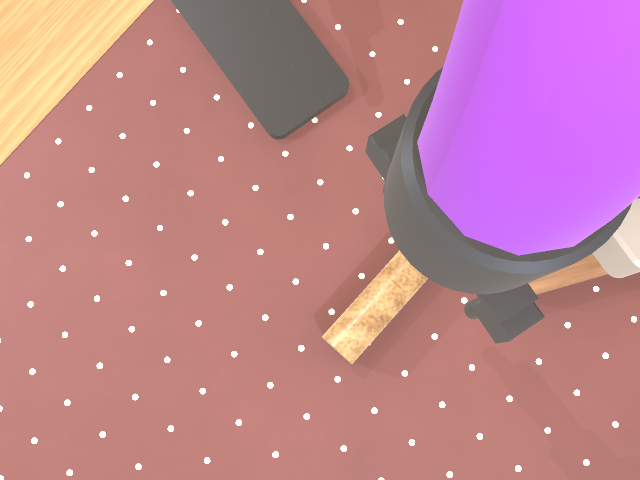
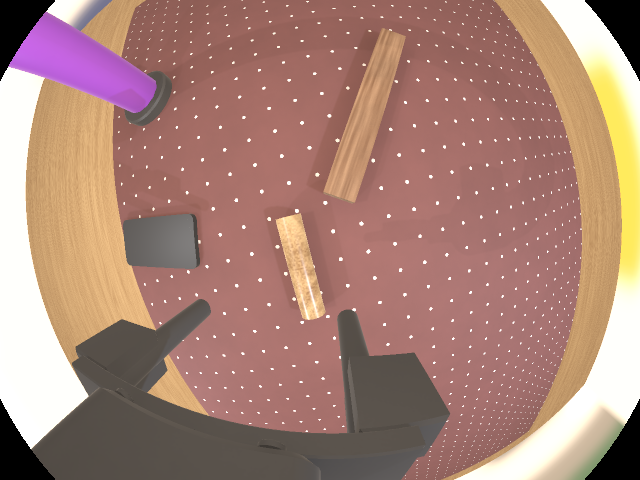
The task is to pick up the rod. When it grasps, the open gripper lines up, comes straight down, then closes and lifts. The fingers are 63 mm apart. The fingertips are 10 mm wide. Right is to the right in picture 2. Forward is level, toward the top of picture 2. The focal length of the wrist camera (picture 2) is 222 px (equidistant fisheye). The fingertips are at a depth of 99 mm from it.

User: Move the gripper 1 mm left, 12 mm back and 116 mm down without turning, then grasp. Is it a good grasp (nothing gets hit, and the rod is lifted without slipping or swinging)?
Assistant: No.
